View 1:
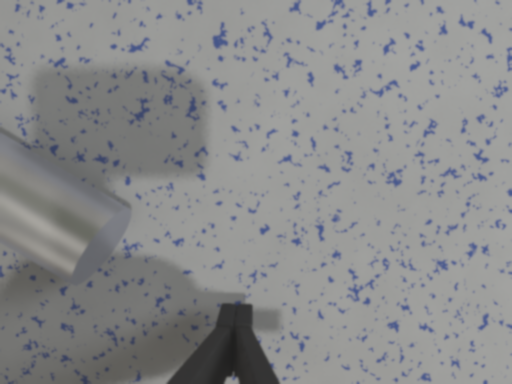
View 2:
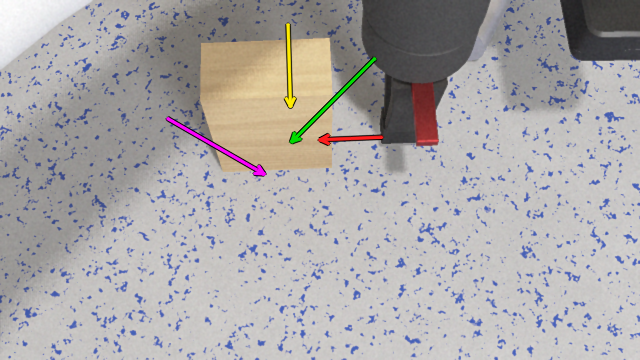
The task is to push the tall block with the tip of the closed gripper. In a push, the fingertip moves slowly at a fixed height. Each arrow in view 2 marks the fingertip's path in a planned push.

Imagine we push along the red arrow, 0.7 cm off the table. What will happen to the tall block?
It slides along with almost no turn.
